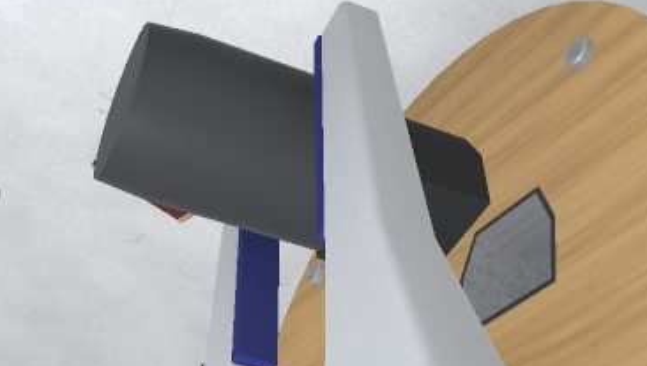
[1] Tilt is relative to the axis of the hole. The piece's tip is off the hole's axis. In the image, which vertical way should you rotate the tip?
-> Down

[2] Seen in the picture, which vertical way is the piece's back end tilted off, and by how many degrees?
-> Down, 7°

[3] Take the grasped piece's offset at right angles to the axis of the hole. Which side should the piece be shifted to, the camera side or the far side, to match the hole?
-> The camera side, 3.3 mm.

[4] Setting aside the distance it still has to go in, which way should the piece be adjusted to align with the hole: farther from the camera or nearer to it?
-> Nearer

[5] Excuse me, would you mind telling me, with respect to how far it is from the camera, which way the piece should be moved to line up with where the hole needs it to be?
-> Nearer the camera

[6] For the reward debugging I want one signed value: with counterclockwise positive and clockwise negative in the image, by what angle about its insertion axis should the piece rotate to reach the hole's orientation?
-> -10°

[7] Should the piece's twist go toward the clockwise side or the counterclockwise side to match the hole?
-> clockwise

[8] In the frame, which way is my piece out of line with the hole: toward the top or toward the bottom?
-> top

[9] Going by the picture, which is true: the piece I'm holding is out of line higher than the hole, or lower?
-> higher

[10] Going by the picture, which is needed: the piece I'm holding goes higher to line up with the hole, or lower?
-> lower
